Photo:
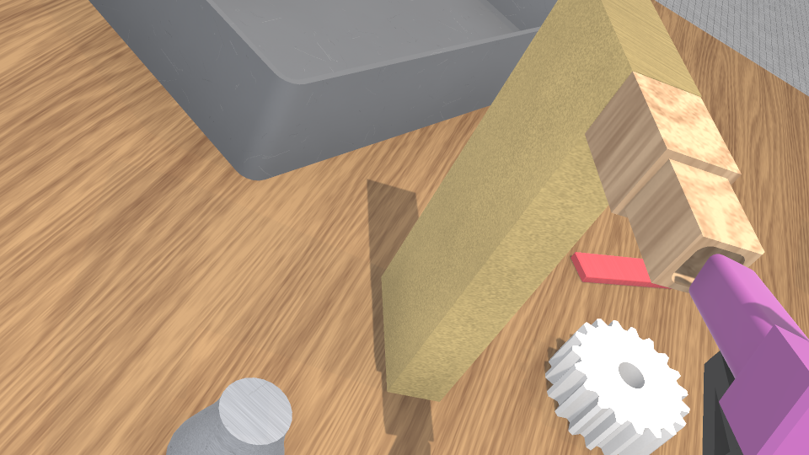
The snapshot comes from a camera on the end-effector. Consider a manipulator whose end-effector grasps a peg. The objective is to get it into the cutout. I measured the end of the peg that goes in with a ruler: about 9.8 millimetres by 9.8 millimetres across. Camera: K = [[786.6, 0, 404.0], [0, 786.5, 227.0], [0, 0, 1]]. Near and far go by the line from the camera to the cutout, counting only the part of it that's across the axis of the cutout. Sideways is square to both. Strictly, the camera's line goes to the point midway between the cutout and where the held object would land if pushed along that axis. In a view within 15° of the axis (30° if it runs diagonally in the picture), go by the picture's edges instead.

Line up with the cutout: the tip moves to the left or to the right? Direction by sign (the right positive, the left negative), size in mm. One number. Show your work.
Tip at (721, 282), cutout at (707, 269)
Gap along the axis ≈ 3.0 mm
Pushed straight in, it lands at (716, 271)
Its miss has a component of 7.2 px to the right
Scale that way ≈ 5.56 px/mm
Offset = 7.2 / 5.56 = 1.3 mm
=> -1.3

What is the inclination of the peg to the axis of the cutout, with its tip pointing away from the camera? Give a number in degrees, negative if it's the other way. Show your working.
If it were straight, the peg would be seen about 55° from end-on
It's seen about 25° from end-on
Its back end leans 55 - 25 = 30° nearer to the camera, so its tip points further from the camera
=> 30

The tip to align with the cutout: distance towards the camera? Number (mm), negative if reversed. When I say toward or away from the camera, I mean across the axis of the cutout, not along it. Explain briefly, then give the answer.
Tip at (721, 282), cutout at (707, 269)
Gap along the axis ≈ 3.0 mm
Pushed straight in, it lands at (716, 271)
Its miss has a component of 4.4 px further from the camera
Scale that way ≈ 3.14 px/mm
Offset = 4.4 / 3.14 = 1.4 mm
=> 1.4
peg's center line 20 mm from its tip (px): (750, 326)
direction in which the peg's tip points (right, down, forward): [0.14, -0.29, 0.95]
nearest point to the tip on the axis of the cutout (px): (713, 281)
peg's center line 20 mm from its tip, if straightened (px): (761, 373)
